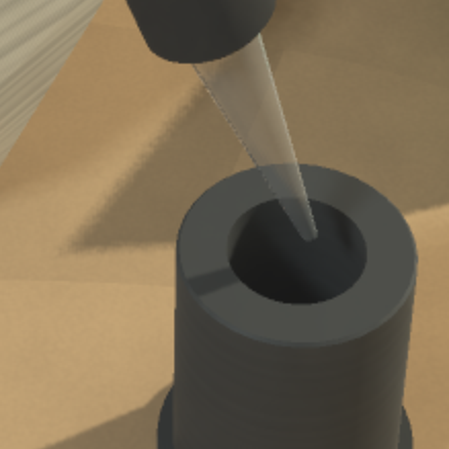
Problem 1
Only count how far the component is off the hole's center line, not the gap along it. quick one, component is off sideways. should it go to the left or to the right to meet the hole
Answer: to the left
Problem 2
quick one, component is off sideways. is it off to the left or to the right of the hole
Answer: to the right
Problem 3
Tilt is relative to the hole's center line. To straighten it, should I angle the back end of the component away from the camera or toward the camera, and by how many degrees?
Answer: Toward the camera, 2 degrees
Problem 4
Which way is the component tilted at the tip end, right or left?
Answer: Right
